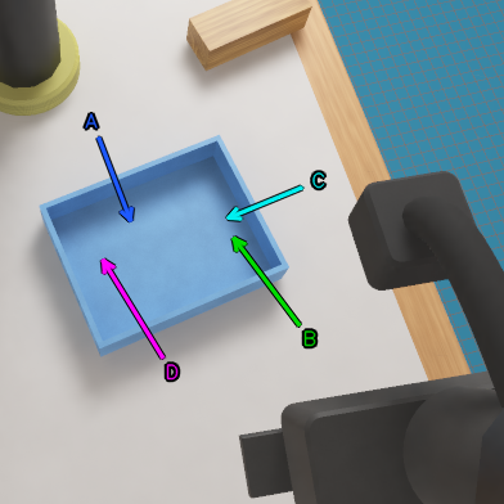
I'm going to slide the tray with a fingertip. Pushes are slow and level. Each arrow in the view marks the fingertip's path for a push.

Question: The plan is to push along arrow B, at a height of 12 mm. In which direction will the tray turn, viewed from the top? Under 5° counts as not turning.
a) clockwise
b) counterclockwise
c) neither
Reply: b
